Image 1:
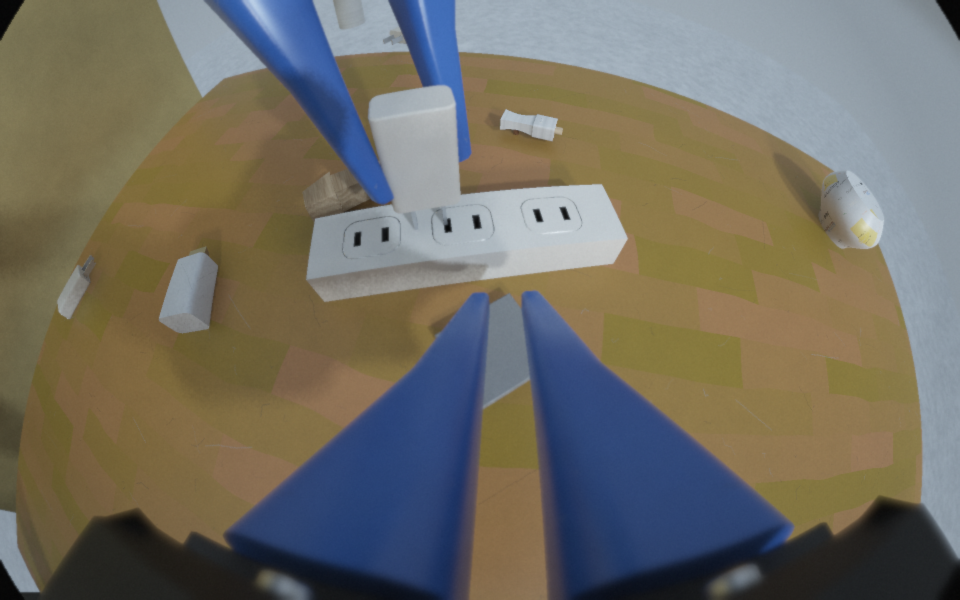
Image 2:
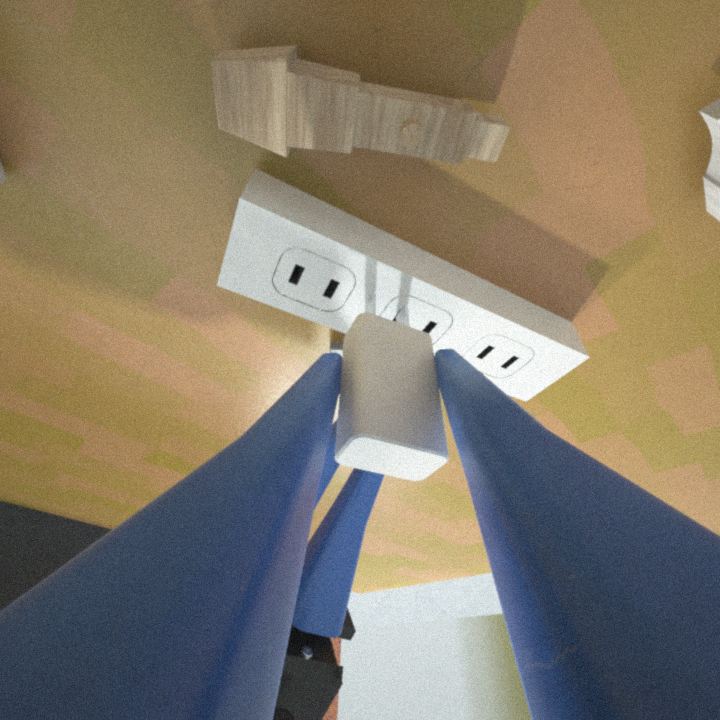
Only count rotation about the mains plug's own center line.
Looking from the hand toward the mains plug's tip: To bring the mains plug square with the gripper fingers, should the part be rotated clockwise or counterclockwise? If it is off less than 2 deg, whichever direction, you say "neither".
Counterclockwise
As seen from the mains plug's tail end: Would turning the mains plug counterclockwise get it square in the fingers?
Yes
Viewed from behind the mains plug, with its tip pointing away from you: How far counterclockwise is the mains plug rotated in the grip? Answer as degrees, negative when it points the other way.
-28.2
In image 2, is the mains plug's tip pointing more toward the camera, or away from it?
Away
